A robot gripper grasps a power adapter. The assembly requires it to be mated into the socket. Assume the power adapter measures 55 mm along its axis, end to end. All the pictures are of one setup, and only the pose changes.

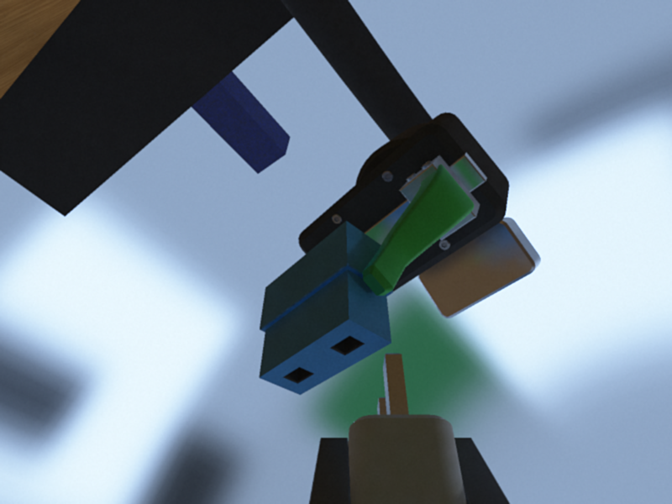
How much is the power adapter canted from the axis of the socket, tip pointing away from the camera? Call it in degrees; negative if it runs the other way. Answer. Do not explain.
0.0
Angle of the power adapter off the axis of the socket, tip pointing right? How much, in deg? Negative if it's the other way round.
0.0
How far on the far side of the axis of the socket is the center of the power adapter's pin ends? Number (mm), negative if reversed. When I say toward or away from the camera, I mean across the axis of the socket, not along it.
-8.3
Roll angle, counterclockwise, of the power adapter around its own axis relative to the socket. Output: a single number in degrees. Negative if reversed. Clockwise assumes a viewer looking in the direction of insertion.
42.1
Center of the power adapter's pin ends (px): [388, 381]
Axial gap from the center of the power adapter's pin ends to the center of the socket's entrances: 11.7 mm

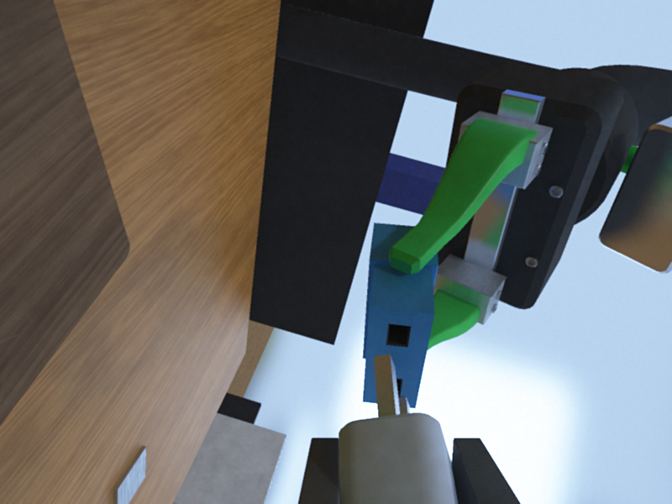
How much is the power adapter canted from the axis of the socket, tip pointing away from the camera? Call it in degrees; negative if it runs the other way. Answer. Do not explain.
-8.2
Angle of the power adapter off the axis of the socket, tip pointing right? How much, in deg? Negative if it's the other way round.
-7.4
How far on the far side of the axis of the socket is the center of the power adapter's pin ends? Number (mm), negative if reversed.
-2.6
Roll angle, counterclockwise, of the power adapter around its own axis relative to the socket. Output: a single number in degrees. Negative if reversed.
16.2
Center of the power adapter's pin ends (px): [393, 381]
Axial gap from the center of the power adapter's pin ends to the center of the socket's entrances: 8.5 mm

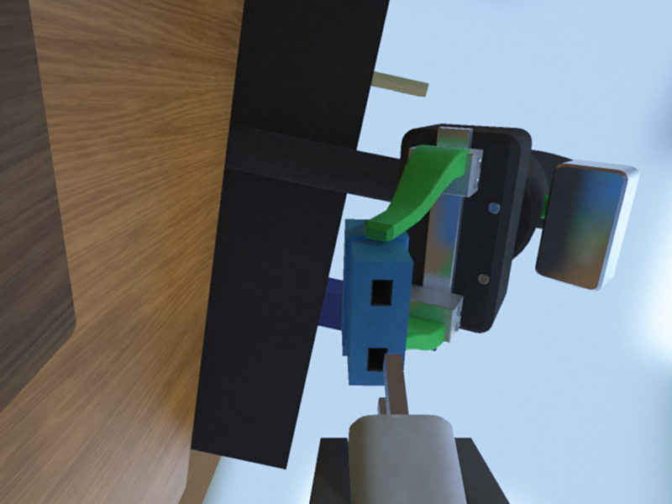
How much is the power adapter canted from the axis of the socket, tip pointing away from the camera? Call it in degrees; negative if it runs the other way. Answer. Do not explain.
-24.2
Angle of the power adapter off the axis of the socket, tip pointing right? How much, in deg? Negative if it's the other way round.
5.1
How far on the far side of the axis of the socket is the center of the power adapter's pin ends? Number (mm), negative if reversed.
7.2
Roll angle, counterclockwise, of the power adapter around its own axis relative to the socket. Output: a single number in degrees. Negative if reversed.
1.4
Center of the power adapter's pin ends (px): [388, 381]
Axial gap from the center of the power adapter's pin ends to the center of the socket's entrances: 15.9 mm

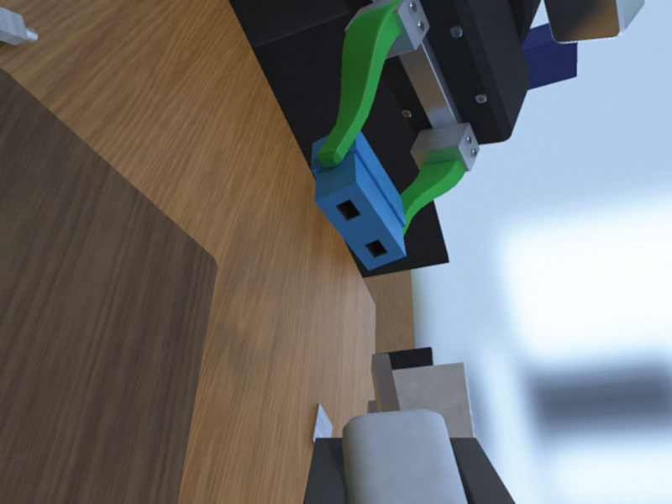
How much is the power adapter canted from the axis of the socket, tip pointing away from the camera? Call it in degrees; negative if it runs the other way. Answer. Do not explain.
2.1
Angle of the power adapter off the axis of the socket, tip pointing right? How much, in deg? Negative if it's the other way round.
-5.3
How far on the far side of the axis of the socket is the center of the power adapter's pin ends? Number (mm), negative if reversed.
-2.4
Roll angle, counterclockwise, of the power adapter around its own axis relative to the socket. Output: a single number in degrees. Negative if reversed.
-30.3
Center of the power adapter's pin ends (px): [376, 383]
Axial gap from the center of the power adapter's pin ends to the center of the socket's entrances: 63.1 mm

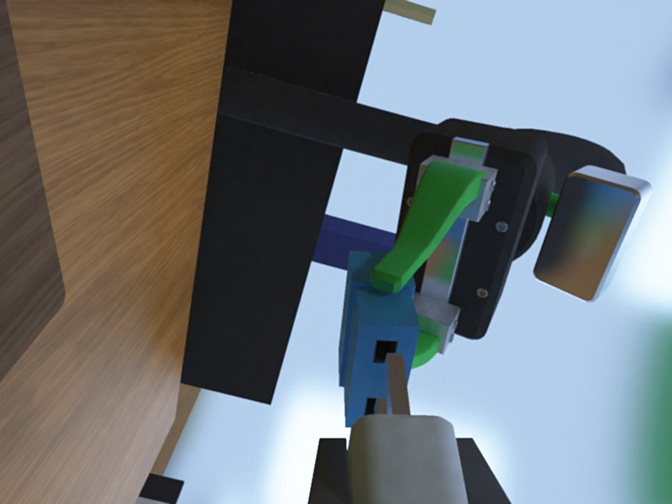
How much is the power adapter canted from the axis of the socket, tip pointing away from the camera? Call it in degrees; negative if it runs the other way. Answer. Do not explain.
-15.5
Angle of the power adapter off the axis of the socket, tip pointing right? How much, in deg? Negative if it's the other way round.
2.7
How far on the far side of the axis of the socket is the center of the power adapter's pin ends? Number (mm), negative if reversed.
-8.2
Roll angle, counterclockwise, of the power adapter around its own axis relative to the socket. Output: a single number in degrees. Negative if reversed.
2.2
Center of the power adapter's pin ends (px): [387, 381]
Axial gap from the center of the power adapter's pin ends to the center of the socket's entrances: 8.5 mm

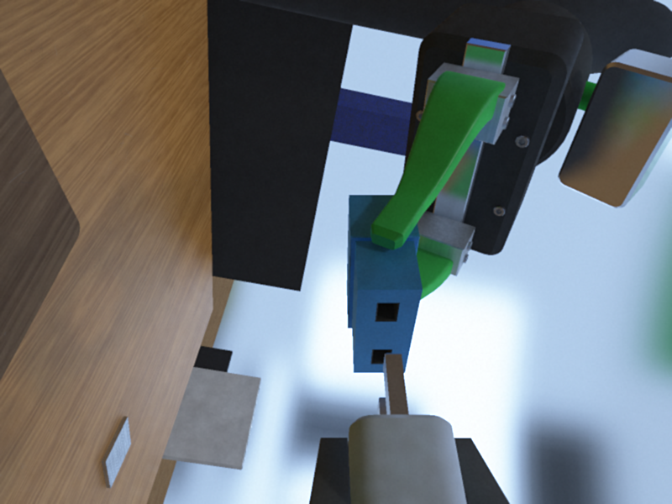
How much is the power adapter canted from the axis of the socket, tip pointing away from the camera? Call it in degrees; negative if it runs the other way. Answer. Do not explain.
0.0
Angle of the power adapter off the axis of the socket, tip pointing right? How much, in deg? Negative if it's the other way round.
0.0
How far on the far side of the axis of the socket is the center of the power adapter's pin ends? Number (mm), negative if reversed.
0.0
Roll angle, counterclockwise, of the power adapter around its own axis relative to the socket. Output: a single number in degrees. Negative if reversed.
0.0
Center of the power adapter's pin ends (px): [388, 381]
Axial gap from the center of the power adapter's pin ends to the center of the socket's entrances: 14.3 mm

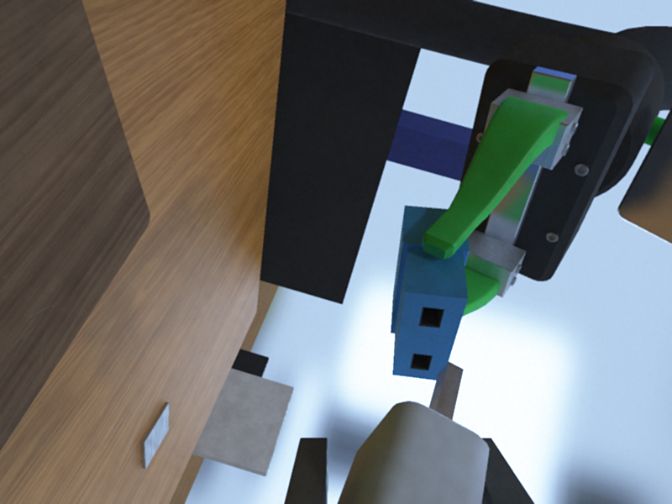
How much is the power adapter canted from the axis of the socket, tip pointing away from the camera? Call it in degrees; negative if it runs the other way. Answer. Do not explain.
5.9
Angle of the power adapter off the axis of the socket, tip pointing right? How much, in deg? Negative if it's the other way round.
13.3
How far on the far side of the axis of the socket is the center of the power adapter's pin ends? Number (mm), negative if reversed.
-3.0
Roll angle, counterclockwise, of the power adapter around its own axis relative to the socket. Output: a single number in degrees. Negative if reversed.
-15.4
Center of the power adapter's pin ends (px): [432, 391]
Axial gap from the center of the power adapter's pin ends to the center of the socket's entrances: 18.3 mm

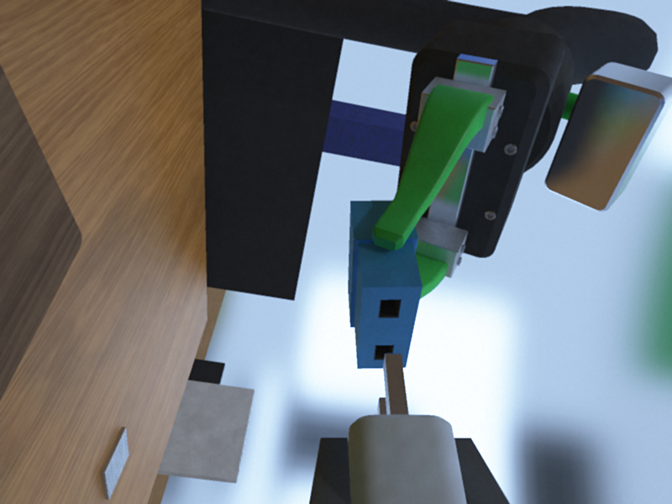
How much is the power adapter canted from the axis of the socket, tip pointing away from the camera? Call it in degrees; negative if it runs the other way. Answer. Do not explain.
-1.1
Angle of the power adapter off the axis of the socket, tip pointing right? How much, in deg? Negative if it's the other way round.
1.6
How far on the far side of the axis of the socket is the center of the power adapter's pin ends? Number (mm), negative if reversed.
-6.0
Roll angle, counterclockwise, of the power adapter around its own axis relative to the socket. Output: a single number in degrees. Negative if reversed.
0.2
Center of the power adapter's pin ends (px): [388, 381]
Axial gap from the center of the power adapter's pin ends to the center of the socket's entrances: 20.1 mm
